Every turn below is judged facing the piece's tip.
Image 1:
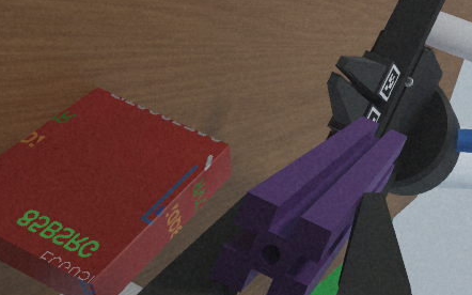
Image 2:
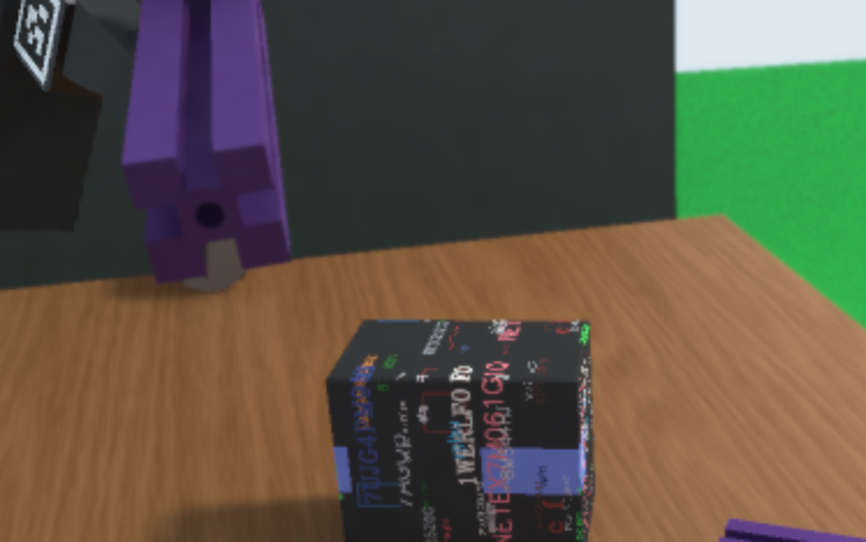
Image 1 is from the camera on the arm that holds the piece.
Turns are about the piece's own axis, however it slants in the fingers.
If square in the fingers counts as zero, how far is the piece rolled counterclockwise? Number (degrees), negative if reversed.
25.2
